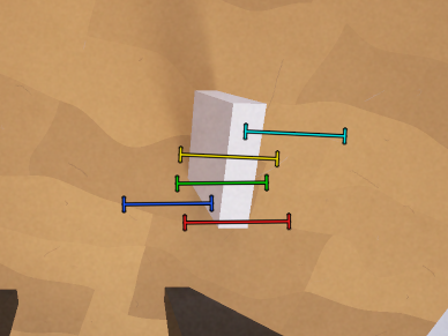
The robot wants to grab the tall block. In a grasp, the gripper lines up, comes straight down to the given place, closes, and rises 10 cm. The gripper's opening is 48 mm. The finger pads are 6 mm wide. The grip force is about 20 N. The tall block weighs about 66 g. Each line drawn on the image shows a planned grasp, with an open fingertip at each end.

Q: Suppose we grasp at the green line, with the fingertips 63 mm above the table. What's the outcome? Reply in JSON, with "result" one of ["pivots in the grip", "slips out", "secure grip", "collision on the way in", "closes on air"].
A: {"result": "secure grip"}
